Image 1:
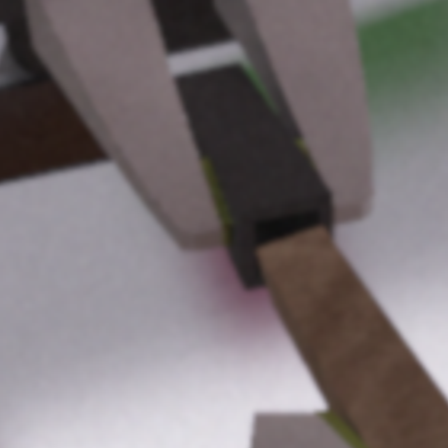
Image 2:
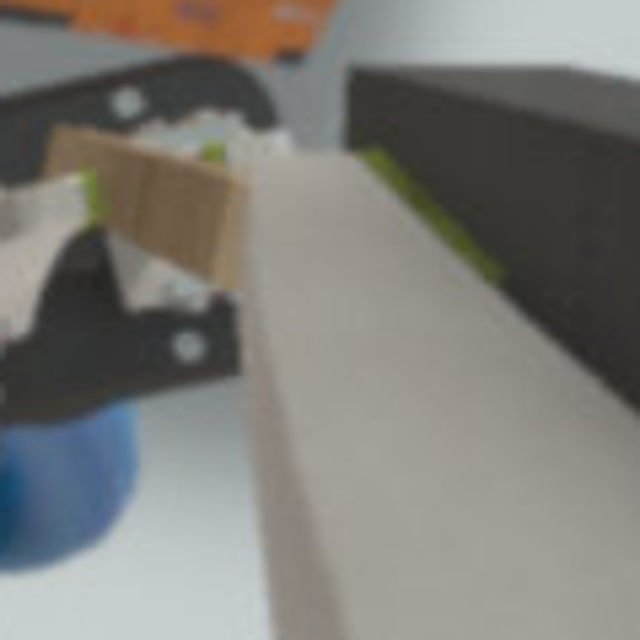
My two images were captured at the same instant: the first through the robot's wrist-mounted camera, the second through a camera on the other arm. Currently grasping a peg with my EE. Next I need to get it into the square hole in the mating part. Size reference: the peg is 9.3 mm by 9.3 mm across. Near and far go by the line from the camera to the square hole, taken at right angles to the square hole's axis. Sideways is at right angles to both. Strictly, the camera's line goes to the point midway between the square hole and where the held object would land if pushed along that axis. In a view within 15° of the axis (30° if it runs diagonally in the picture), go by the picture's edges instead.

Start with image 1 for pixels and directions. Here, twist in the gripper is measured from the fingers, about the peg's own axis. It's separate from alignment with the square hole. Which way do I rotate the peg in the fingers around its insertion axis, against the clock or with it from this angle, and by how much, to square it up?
With the clock, 23°
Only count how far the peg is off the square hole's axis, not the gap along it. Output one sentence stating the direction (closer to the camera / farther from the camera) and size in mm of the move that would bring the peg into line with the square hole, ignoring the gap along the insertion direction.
Move it 10.5 mm farther from the camera.
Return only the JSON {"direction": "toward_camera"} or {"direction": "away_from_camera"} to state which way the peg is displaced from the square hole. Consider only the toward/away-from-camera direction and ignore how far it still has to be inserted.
{"direction": "toward_camera"}
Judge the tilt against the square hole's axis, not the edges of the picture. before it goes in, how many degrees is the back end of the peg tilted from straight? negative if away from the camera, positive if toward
+4°
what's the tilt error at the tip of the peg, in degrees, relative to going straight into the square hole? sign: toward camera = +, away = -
-4°
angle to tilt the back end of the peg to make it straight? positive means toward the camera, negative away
-4°
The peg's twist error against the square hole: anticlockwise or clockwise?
The twist error is anticlockwise.
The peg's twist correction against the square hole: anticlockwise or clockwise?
The twist correction is clockwise.
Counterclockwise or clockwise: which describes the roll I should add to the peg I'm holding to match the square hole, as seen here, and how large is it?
Clockwise, 10°.
